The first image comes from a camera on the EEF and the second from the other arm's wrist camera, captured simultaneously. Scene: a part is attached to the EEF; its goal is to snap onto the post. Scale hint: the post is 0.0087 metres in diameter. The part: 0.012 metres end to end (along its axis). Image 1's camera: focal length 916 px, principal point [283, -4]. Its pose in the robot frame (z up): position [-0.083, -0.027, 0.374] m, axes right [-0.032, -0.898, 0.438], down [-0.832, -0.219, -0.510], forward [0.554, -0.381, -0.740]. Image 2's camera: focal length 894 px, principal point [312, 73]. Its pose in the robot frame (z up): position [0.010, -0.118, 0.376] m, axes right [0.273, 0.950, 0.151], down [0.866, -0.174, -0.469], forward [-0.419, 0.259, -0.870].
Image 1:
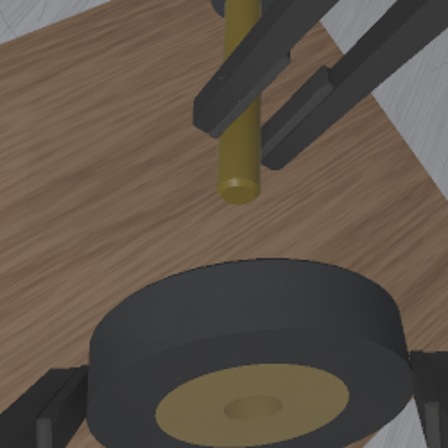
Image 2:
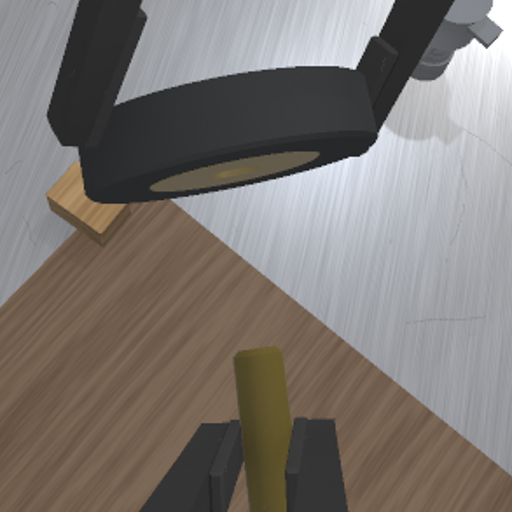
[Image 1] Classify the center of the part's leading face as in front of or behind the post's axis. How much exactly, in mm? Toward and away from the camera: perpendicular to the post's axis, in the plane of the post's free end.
in front, 3.3 mm

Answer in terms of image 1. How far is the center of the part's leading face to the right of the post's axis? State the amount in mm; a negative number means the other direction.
2.1

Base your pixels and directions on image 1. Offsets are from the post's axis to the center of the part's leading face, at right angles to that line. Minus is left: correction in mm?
-2.1 mm

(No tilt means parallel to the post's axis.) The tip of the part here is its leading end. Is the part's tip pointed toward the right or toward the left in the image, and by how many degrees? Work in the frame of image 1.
Toward the left, 6°

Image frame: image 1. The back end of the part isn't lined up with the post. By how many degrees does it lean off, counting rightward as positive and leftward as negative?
+6°
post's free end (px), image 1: [238, 195]
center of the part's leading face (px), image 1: [247, 338]
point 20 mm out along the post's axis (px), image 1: [235, 290]
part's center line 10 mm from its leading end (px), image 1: [252, 397]
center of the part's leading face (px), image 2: [235, 172]
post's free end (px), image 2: [257, 348]
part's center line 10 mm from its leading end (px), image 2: [225, 118]
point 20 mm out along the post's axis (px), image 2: [243, 233]
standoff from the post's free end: 30.4 mm
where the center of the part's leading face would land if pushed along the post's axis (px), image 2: [256, 348]
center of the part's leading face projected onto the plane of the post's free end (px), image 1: [249, 186]
